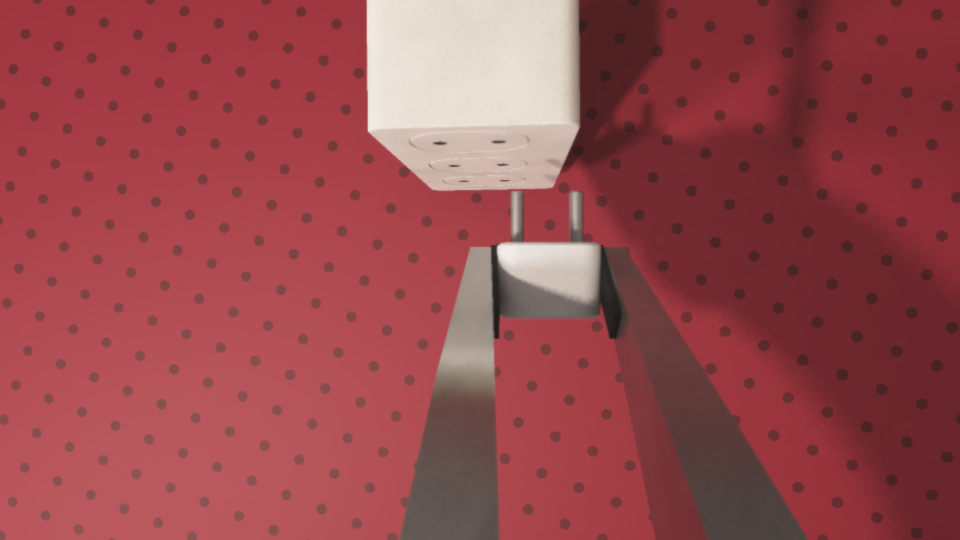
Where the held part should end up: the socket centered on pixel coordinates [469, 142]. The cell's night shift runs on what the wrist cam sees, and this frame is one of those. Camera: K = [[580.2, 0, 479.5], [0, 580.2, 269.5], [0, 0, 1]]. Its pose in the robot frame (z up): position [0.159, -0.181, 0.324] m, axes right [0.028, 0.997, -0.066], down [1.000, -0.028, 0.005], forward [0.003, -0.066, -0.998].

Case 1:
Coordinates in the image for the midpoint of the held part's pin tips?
(546, 191)

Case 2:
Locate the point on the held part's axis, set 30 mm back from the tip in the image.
(546, 285)

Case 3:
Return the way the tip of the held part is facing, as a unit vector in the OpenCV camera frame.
[0.00, -1.00, 0.00]

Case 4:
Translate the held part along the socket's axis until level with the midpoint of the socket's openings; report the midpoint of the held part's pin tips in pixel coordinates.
(546, 141)

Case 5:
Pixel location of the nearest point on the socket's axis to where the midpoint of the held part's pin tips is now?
(469, 192)

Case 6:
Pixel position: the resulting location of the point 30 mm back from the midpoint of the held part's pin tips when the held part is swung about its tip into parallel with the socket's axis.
(547, 285)

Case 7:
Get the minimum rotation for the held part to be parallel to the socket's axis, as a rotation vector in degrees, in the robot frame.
[0, 0, 1]

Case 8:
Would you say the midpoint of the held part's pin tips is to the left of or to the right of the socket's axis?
Right

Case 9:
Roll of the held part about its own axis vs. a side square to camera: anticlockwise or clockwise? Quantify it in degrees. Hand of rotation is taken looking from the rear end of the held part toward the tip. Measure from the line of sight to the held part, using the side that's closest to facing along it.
Clockwise, 7 degrees

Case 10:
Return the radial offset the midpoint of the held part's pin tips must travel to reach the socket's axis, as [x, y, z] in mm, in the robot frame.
[-0.4, -24.7, 0.9]

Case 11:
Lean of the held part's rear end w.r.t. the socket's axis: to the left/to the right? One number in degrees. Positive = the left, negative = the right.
1

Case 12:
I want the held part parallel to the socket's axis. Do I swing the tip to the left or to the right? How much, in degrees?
Left, 1 degree

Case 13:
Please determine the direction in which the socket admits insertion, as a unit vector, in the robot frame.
[-1.00, 0.02, 0.00]

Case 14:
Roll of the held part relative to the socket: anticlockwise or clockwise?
Clockwise

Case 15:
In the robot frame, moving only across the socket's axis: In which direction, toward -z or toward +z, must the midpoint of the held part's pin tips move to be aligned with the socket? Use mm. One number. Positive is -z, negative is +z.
-0.9
